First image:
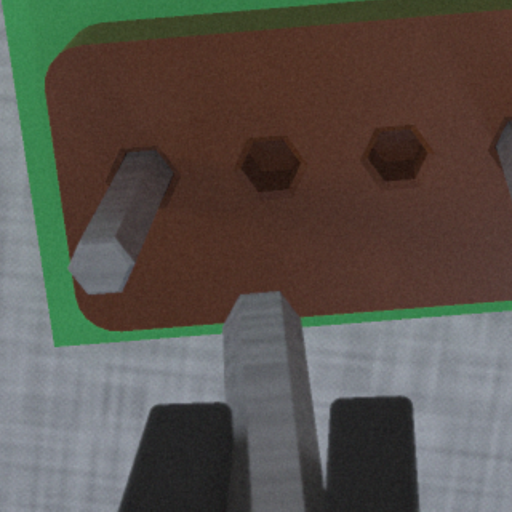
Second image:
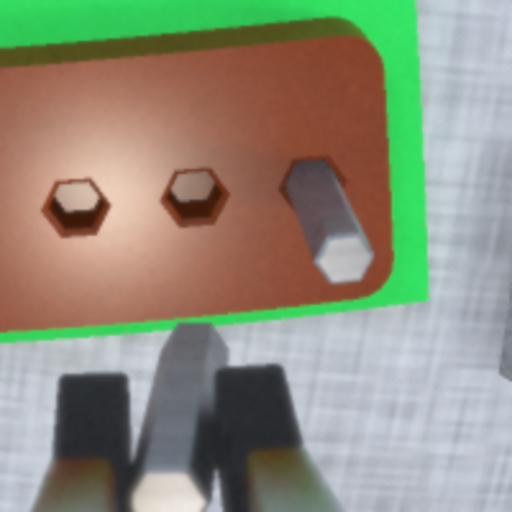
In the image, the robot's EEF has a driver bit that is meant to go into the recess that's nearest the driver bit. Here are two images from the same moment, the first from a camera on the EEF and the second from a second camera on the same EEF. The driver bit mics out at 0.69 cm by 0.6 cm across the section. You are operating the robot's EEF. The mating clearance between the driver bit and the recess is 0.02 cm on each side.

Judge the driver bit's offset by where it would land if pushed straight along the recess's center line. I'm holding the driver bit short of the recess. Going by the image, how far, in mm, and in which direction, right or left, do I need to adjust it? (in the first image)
2 mm, left

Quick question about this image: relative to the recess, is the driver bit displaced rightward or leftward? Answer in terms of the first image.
It's displaced rightward.

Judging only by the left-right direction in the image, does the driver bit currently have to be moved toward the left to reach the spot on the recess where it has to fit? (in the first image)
Yes

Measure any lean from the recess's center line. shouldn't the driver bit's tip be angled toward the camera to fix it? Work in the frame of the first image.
no

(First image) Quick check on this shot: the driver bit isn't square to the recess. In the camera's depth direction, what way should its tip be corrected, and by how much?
Away from the camera, 3°

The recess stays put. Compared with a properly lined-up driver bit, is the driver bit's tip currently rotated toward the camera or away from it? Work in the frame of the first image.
The tip is rotated 3° toward the camera.

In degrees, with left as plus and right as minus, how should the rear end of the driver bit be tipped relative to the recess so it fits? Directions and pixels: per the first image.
+7°

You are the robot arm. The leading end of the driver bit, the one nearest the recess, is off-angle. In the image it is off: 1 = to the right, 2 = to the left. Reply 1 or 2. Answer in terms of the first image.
2

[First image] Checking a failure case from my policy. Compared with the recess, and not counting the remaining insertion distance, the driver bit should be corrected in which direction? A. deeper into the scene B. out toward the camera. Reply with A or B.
A

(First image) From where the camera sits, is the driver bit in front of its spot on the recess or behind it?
in front

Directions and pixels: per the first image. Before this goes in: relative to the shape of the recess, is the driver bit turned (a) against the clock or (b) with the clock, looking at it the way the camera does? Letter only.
b

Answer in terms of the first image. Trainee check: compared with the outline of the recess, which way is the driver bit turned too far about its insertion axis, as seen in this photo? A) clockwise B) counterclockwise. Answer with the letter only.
A

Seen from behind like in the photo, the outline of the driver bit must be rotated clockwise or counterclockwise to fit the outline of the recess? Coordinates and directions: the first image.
counterclockwise
